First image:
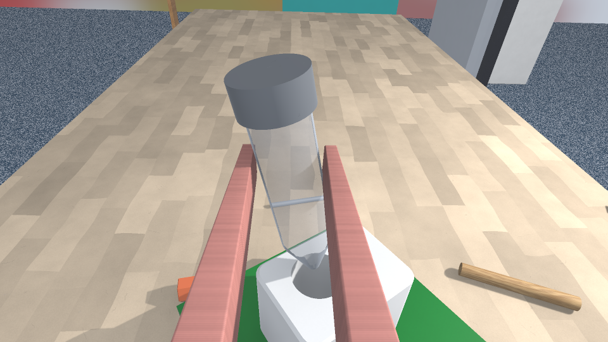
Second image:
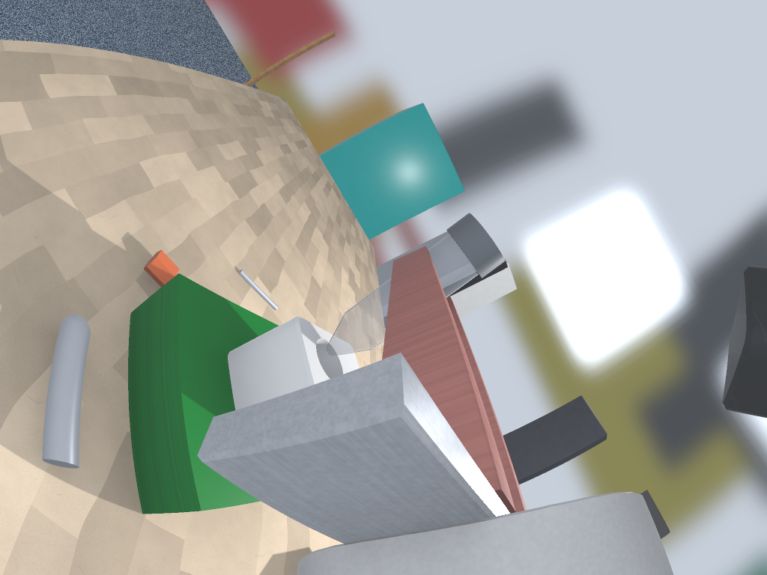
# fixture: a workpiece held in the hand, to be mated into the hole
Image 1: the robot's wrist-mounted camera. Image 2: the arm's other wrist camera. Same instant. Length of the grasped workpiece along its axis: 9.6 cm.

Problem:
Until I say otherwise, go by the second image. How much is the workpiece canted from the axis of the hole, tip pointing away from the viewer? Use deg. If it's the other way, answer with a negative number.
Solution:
7
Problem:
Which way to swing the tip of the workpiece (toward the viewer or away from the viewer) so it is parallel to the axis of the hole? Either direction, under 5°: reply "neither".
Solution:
toward
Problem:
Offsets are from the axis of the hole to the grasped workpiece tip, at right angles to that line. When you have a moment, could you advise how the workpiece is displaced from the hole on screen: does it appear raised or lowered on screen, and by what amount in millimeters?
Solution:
Raised, 4.3 mm
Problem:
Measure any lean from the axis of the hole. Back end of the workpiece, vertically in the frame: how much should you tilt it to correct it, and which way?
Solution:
9°, down
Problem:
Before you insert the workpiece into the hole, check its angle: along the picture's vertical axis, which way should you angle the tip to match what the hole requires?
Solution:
Up
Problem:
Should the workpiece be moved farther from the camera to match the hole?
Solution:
No
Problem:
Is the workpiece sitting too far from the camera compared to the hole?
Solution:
Yes
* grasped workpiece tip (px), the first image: x=313, y=264
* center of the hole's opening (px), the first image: x=317, y=274
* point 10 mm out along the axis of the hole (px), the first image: x=319, y=260
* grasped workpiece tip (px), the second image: x=329, y=351
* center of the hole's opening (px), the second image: x=330, y=360
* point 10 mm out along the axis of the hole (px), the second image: x=346, y=353
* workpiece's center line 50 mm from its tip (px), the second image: x=407, y=295
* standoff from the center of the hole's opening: 0.7 mm
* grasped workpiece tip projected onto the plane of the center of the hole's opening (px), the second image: x=328, y=352
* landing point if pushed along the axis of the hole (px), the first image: x=313, y=265
